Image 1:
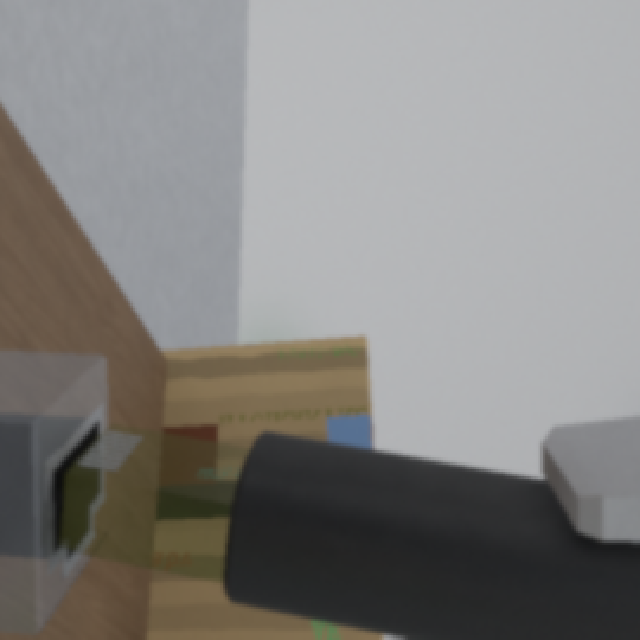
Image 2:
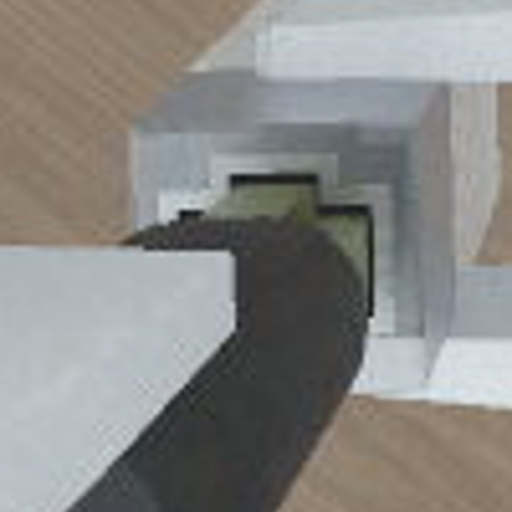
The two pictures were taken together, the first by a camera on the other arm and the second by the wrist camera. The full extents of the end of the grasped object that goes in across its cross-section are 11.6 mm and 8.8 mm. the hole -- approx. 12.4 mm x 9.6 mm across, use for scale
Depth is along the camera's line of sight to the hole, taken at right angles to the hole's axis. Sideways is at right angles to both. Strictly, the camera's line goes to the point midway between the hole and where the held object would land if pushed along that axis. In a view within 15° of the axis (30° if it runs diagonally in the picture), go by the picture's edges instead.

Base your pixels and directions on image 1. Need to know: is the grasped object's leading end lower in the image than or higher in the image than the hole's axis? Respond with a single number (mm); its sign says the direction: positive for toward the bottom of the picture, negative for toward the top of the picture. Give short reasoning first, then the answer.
Leading end at x=84, y=481, hole at x=77, y=482
Gap along the axis ≈ 0.8 mm
Pushed straight in, it lands at x=76, y=480
Its miss has a component of 2.1 px toward the top of the picture
Scale that way ≈ 11.72 px/mm
Offset = 2.1 / 11.72 = 0.2 mm
So: -0.2
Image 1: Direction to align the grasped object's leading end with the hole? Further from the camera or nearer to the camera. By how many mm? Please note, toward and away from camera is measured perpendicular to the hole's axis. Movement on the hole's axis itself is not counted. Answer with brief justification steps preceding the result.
Image 1: leading end at x=84, y=481, hole at x=77, y=482
Image 2: leading end at x=276, y=270, hole at x=276, y=262
Let g be the gap along the axis, d the offset away from image 1's camera, and s the offset downward in image 1
s ≈ -0.2 mm
In image 1 it looks 0.7 mm out along the axis: 0.95 g + 0.32 d = 0.7
In image 2 it looks 0.3 mm across the axis (right is positive): -0.99 d - 0.15 s = 0.3
Solving: g = 0.8 mm, d = -0.3 mm
So: Further, 0.3 mm
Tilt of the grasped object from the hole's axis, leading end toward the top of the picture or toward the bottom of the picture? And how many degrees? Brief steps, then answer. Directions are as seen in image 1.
Leading end at x=84, y=481
30 mm back along its center line: x=412, y=543
If it were straight, that would be at x=414, y=503
The difference has a component of 40.7 px toward the bottom of the picture
At about 12.54 px/mm, that's 40.7 / 12.54 = 3.2 mm
Its tail end leans asin(3.2 / 30) = 6° that way, so its leading end points toward the top of the picture
So: Up, 6 degrees
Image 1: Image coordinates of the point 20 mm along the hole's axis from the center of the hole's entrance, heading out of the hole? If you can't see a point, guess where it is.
x=292, y=497
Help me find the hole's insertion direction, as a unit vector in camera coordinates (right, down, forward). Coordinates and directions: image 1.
[-0.98, 0.01, 0.18]
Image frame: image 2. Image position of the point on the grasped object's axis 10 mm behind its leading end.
x=245, y=305
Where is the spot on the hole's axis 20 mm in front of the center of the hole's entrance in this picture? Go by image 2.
x=204, y=376
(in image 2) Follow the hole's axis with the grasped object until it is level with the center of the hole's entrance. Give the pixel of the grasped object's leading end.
x=278, y=266
